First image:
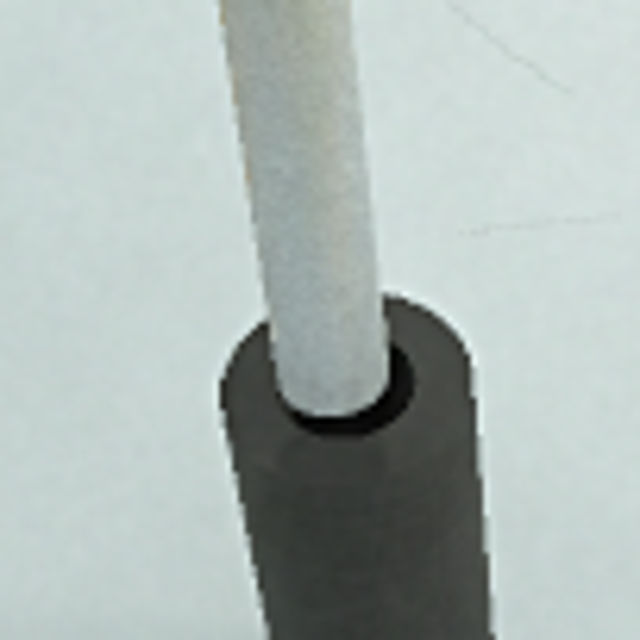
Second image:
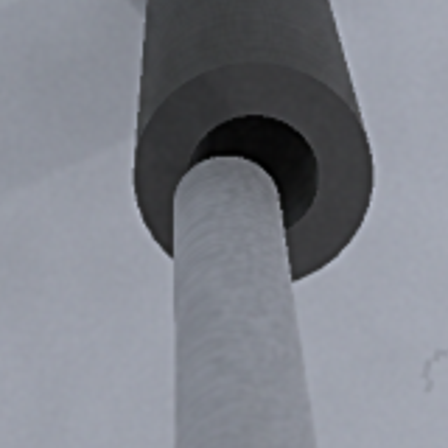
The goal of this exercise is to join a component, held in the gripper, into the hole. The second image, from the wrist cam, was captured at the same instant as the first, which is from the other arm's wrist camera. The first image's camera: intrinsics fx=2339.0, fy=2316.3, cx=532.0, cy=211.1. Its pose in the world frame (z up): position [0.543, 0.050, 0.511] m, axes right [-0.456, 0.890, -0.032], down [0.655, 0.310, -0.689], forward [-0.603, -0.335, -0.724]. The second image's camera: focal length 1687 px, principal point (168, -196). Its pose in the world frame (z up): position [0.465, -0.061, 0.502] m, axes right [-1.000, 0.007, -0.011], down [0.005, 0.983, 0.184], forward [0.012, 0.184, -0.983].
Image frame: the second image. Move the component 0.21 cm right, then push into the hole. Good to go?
Yes. It's already straight, so go ahead.
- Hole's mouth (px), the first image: (346, 384)
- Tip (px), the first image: (333, 373)
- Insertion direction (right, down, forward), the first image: [0.03, 0.69, 0.72]
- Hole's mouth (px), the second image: (253, 176)
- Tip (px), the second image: (226, 206)
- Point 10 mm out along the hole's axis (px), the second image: (259, 236)
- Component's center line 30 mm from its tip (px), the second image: (245, 444)
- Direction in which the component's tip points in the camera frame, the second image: [0.00, -0.19, 0.98]
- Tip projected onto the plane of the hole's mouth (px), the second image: (225, 184)
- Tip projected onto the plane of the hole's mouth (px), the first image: (338, 408)
